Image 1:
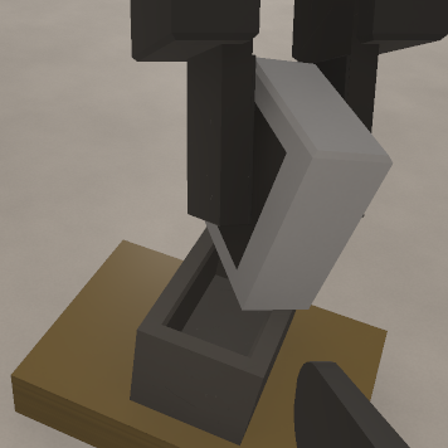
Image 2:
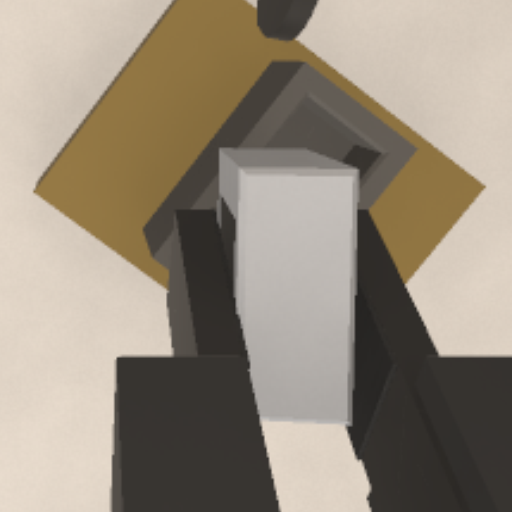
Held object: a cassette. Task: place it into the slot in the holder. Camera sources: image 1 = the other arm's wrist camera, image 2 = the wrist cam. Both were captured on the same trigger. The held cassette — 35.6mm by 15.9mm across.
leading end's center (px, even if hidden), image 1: (248, 257)
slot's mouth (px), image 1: (235, 286)
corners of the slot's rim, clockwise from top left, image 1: (224, 230), (294, 253), (248, 354), (166, 323)
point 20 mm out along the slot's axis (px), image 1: (253, 212)
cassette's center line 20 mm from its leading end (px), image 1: (279, 185)
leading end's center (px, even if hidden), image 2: (259, 241)
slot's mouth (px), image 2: (284, 203)
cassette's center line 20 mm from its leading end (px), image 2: (276, 266)
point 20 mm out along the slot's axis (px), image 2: (317, 228)
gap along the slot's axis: 2.4 mm
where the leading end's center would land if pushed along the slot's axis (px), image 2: (256, 238)
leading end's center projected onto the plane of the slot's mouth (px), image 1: (246, 265)

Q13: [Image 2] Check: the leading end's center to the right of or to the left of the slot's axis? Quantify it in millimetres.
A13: left, 5.1 mm

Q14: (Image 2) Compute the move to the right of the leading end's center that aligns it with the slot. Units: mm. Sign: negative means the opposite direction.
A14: +5.1

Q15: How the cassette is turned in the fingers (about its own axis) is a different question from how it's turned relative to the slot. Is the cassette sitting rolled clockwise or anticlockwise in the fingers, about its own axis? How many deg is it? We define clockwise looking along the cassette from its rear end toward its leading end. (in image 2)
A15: 0°

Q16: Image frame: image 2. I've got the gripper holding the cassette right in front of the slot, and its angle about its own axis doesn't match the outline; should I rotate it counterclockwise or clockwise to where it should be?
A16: Rotate it 37° clockwise.

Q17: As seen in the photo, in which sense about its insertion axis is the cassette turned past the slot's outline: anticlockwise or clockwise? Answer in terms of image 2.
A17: anticlockwise

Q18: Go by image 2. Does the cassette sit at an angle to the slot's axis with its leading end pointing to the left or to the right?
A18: right

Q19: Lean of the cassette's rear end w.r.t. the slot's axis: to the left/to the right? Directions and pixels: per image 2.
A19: left

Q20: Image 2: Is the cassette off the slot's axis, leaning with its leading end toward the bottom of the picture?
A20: yes

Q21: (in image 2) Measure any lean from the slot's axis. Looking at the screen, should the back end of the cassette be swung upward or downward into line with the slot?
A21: downward

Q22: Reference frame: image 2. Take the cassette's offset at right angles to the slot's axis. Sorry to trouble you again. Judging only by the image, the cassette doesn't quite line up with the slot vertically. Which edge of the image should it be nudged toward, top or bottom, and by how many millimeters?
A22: Top, 6.8 mm

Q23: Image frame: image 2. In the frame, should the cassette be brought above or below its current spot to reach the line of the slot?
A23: Above

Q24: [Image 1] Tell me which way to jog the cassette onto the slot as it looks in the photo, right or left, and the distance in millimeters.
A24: Left, 1.3 millimeters

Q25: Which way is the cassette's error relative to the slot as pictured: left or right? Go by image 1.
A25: Right
